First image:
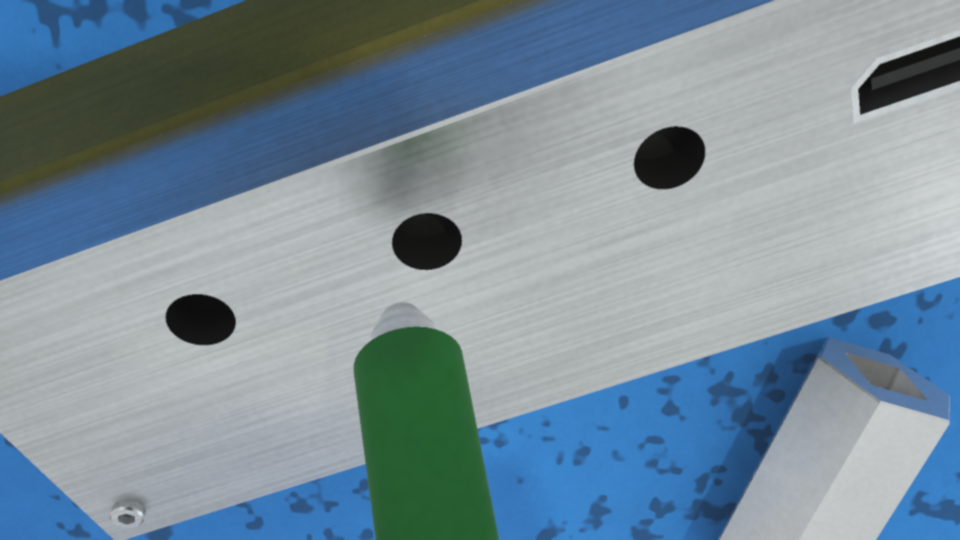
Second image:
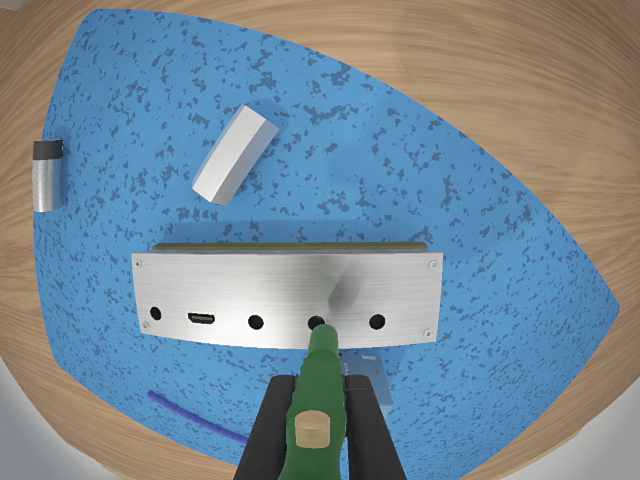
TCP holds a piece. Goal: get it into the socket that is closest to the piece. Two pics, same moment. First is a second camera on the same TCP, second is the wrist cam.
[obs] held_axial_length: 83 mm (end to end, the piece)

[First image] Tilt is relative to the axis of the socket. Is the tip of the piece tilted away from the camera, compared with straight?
No
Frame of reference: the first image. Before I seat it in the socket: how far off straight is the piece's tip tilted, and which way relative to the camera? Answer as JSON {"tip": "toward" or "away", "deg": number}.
{"tip": "toward", "deg": 6}
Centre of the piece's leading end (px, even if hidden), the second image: [324, 332]
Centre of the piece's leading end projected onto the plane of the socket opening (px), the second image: [324, 323]
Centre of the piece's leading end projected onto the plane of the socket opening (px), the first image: [397, 252]
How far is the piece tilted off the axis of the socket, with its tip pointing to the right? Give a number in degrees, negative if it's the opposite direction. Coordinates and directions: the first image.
-4
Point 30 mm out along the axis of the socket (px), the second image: [315, 355]
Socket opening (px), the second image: [316, 323]
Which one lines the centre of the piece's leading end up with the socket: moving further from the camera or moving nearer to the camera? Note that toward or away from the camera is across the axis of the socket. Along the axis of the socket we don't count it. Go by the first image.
Nearer
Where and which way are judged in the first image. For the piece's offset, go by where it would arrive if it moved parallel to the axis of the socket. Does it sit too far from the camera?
Yes.
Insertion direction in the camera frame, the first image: [-0.10, -0.61, 0.79]
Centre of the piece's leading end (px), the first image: [400, 315]
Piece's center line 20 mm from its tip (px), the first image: [428, 487]
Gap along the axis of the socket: 10.5 mm
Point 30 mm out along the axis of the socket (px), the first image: [447, 455]
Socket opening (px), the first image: [427, 242]
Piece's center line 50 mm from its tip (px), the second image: [319, 390]
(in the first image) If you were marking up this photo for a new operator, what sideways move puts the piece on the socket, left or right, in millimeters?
Right, 3.3 mm
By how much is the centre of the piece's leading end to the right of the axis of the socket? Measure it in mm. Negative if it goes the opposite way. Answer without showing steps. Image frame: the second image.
3.5
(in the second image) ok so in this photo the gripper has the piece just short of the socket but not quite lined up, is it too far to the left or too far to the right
too far to the right
